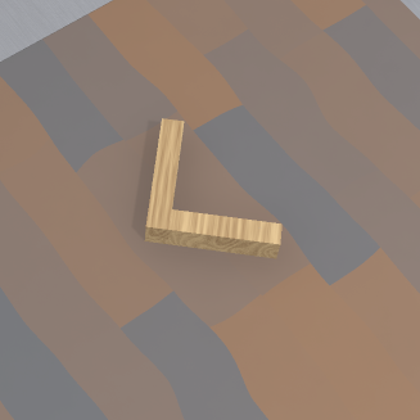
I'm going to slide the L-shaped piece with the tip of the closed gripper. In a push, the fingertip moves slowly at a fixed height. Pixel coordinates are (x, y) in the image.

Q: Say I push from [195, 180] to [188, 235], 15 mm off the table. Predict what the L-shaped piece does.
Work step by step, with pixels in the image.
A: In the image, it goes mostly down.
The center of mass is at [191, 204].
The push's line passes through the center of mass.
Pushing down, through the center of mass, slides it with almost no turn.
Answer: It slides along with almost no turn.
